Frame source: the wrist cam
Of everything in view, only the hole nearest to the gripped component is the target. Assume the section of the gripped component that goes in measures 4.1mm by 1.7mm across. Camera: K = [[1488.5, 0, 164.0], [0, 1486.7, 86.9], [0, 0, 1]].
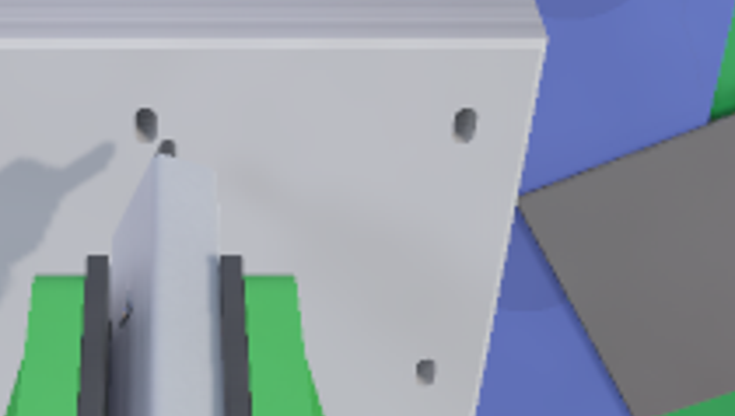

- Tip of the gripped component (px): [163, 154]
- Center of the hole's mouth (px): [145, 126]
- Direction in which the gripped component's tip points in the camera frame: [0.00, -0.61, 0.79]
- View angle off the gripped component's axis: 40°
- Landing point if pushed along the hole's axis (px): [163, 118]
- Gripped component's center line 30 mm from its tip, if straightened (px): [163, 389]
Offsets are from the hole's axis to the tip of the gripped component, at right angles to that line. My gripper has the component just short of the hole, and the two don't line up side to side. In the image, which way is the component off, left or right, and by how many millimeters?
Right, 1.8 mm
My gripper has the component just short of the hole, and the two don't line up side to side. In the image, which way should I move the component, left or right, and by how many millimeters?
Left, 1.8 mm
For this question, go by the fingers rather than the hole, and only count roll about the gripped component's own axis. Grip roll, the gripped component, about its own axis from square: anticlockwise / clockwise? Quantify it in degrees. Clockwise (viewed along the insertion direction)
Clockwise, 21°
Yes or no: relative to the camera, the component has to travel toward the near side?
No
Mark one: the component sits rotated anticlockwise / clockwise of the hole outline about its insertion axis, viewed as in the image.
clockwise
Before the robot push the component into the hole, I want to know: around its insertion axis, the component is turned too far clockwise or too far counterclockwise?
Too far clockwise
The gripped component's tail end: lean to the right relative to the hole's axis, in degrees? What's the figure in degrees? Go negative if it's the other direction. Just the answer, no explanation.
0
